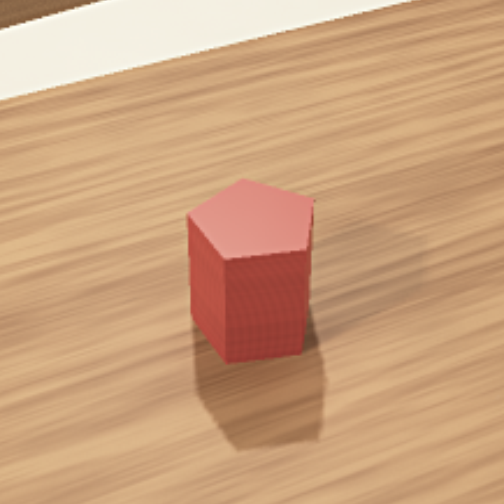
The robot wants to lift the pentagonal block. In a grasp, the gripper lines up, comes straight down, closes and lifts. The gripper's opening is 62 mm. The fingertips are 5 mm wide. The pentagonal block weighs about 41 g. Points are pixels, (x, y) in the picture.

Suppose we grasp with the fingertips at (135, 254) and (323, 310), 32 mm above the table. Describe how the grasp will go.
It slips out as the fingers close.
